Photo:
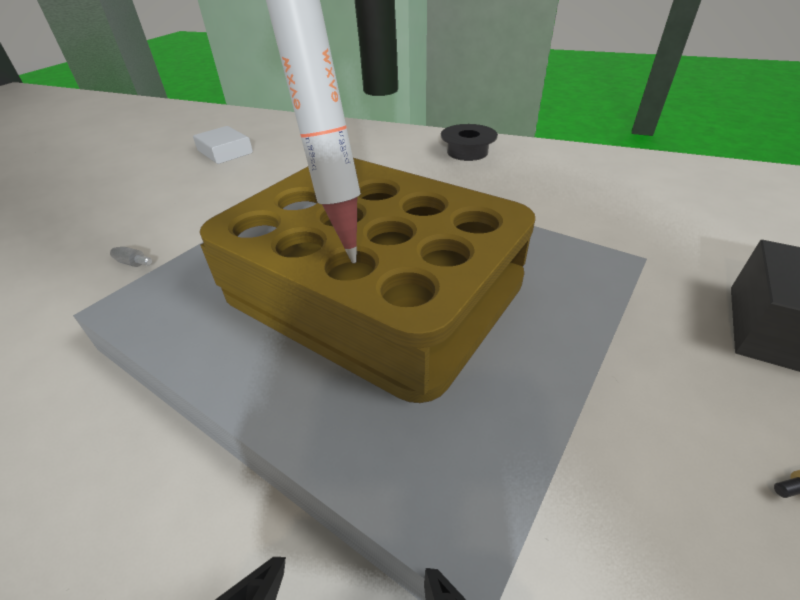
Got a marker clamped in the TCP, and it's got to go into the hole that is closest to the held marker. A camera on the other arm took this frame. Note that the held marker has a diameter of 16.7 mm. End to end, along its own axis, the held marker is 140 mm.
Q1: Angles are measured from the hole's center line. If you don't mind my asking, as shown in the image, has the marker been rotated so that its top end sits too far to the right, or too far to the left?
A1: Its top end sits 6° too far to the left.
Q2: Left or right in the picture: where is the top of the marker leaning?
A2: Left
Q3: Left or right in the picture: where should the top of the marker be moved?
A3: Right
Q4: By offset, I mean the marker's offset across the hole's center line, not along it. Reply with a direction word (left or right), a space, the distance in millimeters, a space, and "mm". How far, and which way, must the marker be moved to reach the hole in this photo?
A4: left 1.8 mm
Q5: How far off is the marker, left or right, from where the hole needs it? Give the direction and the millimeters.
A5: 1.8 mm right
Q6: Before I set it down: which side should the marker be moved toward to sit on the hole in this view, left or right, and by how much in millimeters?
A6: Left, 1.8 millimeters
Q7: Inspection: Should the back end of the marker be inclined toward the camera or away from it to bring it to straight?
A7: The back end should be inclined 16° toward the camera.
